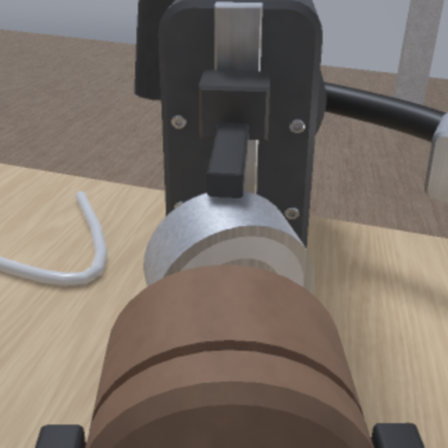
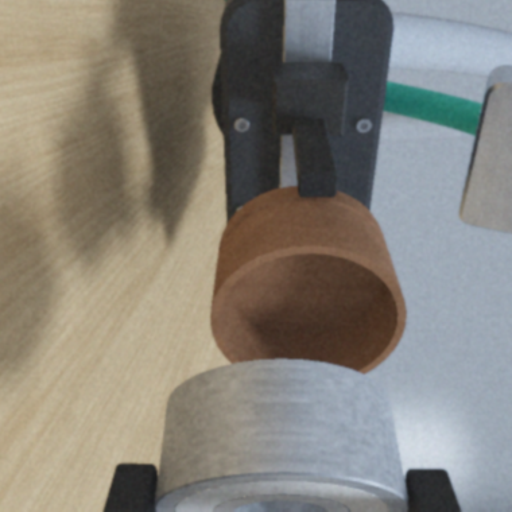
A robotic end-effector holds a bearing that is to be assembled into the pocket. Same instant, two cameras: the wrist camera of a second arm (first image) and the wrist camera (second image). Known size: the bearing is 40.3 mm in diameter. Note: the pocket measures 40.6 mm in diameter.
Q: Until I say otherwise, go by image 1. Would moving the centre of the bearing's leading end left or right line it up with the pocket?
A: left
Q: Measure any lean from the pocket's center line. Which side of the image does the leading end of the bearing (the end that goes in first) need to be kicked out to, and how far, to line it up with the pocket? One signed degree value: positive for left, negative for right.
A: 14°
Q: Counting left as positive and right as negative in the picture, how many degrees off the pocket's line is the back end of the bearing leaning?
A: 14°
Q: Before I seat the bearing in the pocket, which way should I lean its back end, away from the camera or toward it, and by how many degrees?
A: Away from the camera, by 2 degrees.
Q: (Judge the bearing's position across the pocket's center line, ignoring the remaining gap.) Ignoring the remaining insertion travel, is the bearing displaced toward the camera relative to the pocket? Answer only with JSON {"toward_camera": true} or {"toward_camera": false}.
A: {"toward_camera": false}
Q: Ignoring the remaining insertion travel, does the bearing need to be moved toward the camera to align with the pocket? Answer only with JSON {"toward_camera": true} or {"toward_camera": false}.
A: {"toward_camera": true}
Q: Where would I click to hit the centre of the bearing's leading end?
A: (236, 296)
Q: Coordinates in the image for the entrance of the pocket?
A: (223, 359)
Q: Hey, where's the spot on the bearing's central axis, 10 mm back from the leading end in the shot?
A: (225, 270)
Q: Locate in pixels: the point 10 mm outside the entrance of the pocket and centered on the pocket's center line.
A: (222, 321)
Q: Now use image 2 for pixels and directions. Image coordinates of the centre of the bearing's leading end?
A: (278, 411)
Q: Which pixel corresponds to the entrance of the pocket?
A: (307, 324)
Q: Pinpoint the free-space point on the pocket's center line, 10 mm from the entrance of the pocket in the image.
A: (310, 358)
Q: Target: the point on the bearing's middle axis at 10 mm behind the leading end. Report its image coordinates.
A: (279, 471)
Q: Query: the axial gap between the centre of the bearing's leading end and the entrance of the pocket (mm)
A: 25.8
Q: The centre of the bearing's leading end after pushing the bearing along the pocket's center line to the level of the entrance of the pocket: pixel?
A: (275, 310)
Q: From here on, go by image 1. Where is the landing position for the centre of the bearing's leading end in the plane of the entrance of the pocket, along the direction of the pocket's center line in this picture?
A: (244, 387)
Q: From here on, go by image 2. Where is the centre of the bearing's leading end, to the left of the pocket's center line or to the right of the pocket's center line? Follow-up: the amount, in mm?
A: 7.0 mm left
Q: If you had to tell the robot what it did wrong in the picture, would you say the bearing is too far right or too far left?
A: I'd say it's too far left.
